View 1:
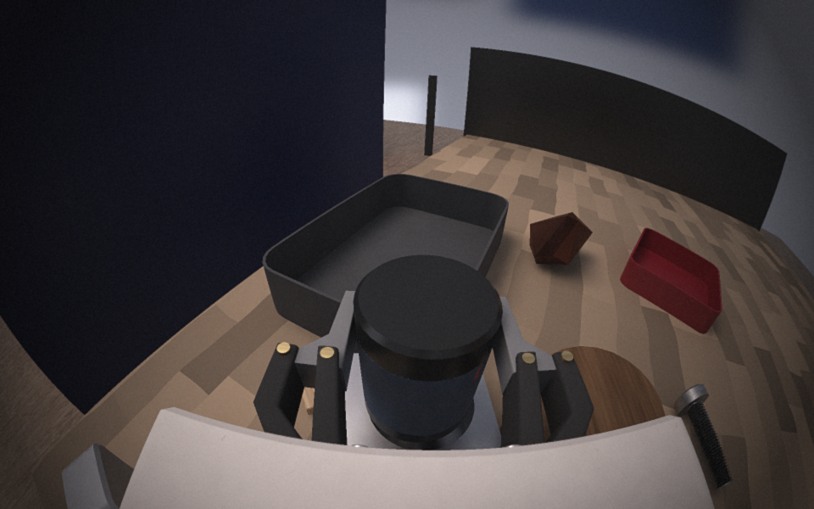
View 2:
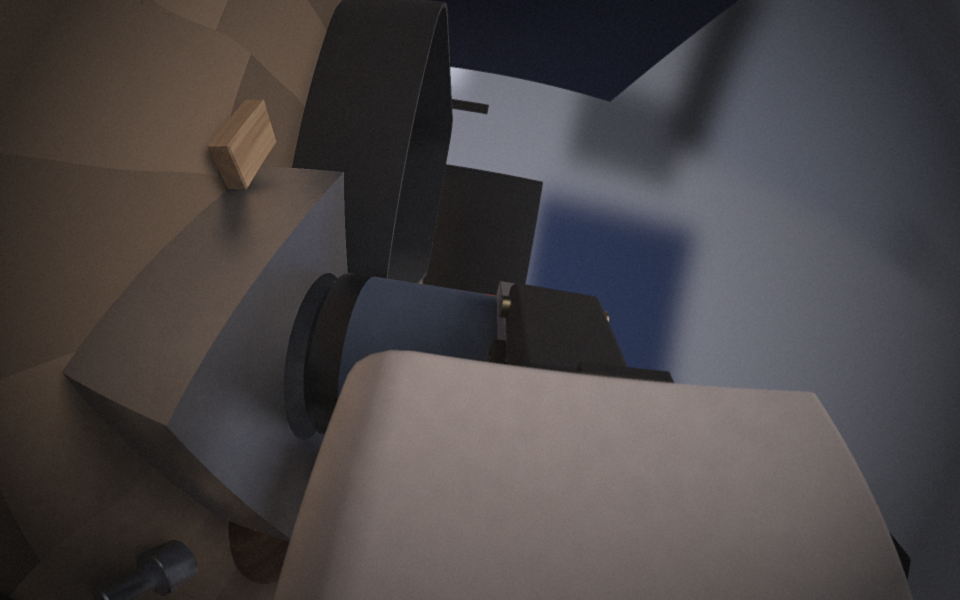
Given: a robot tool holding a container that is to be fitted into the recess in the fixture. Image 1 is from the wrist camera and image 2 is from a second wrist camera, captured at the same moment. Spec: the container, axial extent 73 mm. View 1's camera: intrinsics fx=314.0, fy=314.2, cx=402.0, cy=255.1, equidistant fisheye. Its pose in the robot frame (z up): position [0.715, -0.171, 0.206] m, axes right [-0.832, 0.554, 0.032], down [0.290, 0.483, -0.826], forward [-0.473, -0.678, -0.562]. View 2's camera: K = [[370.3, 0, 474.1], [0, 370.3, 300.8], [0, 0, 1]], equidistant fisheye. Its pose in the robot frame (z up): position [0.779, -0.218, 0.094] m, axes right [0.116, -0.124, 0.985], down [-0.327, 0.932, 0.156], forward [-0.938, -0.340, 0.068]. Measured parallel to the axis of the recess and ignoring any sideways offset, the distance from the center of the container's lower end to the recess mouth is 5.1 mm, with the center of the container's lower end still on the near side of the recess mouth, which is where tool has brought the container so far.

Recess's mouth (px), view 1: [421, 401]
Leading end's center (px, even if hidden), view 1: [417, 396]
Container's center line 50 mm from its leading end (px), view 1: [424, 336]
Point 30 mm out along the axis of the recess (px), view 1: [426, 371]
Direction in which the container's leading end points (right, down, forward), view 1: [-0.03, 0.82, 0.57]
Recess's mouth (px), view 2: [319, 357]
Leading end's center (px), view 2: [332, 353]
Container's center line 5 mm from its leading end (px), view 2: [346, 356]
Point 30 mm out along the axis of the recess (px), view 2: [403, 372]
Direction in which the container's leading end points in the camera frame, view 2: [-0.99, -0.15, -0.06]
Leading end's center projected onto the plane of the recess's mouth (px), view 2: [318, 350]
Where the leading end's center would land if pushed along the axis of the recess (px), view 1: [416, 401]

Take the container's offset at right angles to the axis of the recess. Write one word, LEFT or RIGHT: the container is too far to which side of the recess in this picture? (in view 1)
LEFT

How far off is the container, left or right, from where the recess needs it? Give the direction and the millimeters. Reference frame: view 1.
2.7 mm left
